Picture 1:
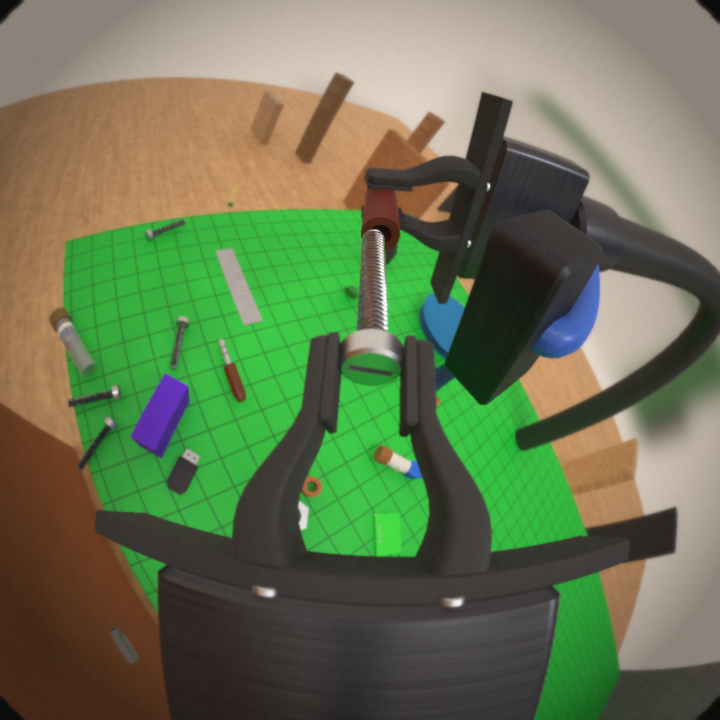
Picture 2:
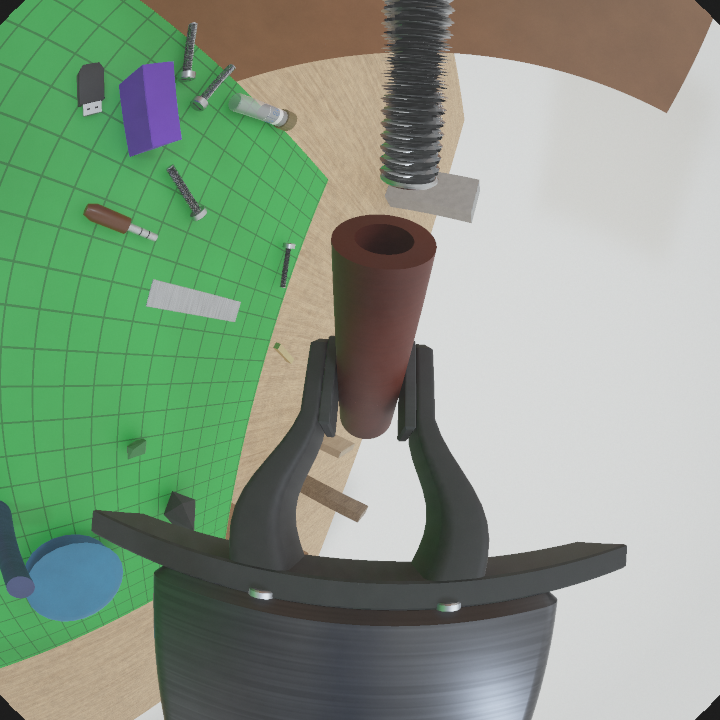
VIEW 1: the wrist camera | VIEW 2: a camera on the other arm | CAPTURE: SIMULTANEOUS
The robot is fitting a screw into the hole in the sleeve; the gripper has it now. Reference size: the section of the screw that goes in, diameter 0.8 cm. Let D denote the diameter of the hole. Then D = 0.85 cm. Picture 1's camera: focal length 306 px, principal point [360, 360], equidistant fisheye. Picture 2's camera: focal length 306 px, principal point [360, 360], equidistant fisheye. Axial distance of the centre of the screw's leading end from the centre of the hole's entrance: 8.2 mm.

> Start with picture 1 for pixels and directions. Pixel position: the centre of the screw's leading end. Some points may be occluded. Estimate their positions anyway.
[373, 238]

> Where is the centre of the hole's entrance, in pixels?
[380, 234]

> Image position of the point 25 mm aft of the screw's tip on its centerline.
[372, 282]

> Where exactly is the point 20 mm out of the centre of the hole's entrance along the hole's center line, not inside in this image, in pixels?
[380, 263]

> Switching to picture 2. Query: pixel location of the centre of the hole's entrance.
[384, 238]

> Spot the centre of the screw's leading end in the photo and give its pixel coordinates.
[408, 180]

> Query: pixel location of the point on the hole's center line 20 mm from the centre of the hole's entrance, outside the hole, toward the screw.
[397, 95]

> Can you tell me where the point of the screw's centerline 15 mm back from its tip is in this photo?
[415, 72]

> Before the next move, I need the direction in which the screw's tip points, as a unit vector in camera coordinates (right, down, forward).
[0.01, 0.57, 0.82]

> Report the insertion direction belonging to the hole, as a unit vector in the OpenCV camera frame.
[-0.03, 0.58, 0.81]

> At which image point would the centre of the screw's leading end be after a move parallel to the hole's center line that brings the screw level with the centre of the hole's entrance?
[402, 230]

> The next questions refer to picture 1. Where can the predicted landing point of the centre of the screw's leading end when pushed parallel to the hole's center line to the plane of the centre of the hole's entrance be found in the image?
[374, 227]

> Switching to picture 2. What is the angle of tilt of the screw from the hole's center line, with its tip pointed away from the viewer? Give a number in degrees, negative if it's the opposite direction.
1

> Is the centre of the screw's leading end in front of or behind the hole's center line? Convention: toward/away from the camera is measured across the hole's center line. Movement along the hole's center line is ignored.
behind

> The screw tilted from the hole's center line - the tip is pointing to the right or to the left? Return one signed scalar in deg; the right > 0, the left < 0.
2

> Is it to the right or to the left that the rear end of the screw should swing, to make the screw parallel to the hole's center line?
right

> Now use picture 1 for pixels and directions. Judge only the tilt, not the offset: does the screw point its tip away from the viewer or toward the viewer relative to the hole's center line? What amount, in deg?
3 deg toward

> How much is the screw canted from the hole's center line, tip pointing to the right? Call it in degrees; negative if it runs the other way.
-1
